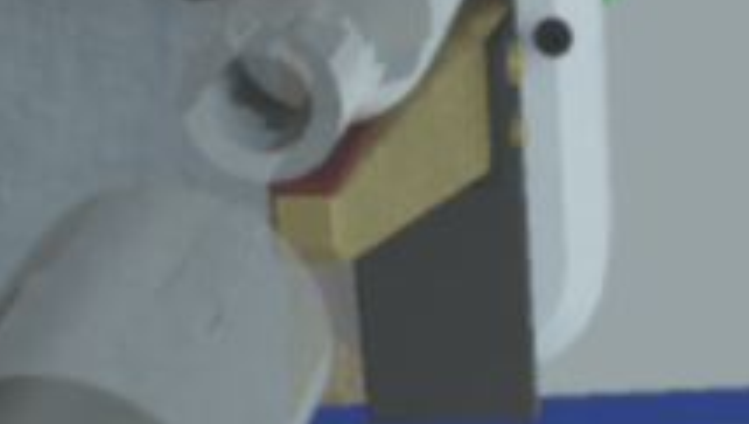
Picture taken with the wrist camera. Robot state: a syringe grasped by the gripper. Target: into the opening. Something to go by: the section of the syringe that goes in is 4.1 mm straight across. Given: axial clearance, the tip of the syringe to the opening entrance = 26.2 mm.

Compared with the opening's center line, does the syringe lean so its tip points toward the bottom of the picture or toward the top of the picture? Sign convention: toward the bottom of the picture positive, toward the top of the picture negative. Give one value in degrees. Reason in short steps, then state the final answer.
Tip at [240, 221]
20 mm back along its center line: [161, 353]
If it were straight, that would be at [178, 314]
The difference has a component of 39.5 px toward the bottom of the picture
At about 15.34 px/mm, that's 39.5 / 15.34 = 2.6 mm
Its back end leans asin(2.6 / 20) = 7° that way, so its tip points toward the top of the picture
=> -7
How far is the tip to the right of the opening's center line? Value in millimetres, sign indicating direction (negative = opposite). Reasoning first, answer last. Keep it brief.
Tip at [240, 221], opening at [261, 104]
Gap along the axis ≈ 26.2 mm
Pushed straight in, it lands at [303, 127]
Its miss has a component of 39.4 px to the right
Scale that way ≈ 12.71 px/mm
Offset = 39.4 / 12.71 = 3.1 mm
=> 3.1
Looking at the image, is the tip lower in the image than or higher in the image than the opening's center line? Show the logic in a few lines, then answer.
Tip at [240, 221], opening at [261, 104]
Gap along the axis ≈ 26.2 mm
Pushed straight in, it lands at [303, 127]
Its miss has a component of 23.9 px toward the bottom of the picture
Scale that way ≈ 12.44 px/mm
Offset = 23.9 / 12.44 = 1.9 mm
=> lower
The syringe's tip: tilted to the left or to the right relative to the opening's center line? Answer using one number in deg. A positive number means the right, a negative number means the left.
4
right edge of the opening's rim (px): [312, 103]
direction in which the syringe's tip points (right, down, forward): [0.01, -0.53, 0.85]
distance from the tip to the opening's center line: 3.6 mm
